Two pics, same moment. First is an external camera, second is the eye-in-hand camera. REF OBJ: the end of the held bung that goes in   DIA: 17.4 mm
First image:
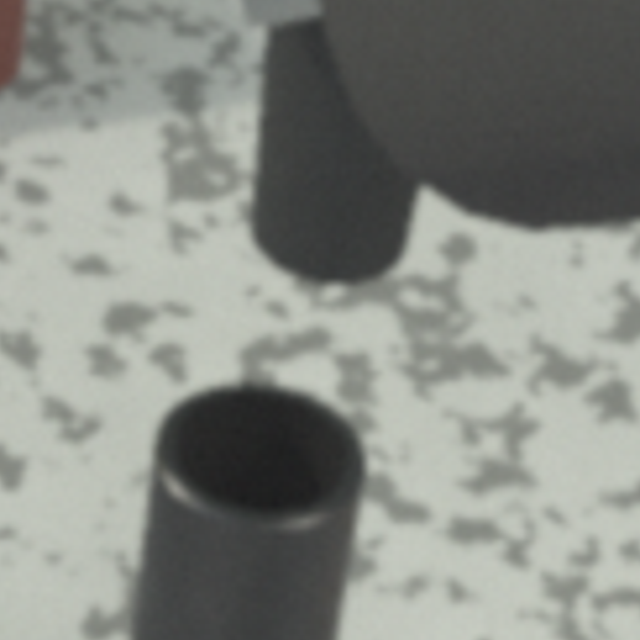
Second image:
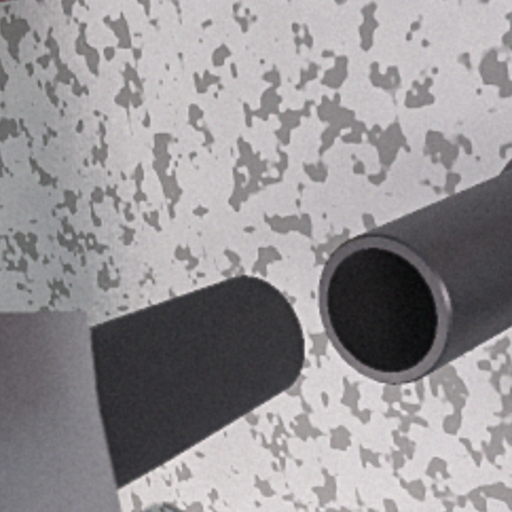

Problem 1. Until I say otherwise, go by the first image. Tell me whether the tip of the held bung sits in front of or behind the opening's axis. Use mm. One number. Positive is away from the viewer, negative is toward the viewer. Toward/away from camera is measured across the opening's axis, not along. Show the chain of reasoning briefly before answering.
The first image: tip at (328, 234), opening at (261, 451)
The second image: tip at (254, 336), opening at (380, 311)
Let g be the gap along the axis, d the offset away from the first image's camera, and s the offset to the right in the first image
s ≈ 3.3 mm
In the first image it looks 21.6 mm out along the axis: 0.74 g + 0.67 d = 21.6
In the second image it looks -4.1 mm across the axis (down is positive): -0.98 d - 0.22 s = -4.1
Solving: g = 26.1 mm, d = 3.4 mm
Answer: 3.4
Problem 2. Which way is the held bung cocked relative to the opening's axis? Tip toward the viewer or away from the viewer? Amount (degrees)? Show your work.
If it were straight, the held bung would be seen about 51° from end-on
It's seen about 51° from end-on
Its rear end leans 51 - 51 = 0°
Answer: 0°
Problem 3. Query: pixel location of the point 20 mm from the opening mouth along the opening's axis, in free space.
(283, 298)
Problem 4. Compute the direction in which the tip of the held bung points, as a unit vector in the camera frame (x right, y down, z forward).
[-0.06, 0.76, 0.65]
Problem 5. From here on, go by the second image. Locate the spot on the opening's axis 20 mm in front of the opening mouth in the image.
(286, 357)
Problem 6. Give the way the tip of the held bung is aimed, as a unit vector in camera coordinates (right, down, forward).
[0.75, -0.37, 0.55]
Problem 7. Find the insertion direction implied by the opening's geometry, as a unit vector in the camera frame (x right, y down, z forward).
[0.75, -0.37, 0.55]
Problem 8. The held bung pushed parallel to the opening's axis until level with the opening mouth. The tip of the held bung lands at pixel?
(379, 277)
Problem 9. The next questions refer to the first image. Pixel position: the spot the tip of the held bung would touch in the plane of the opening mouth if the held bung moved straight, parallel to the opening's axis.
(297, 433)
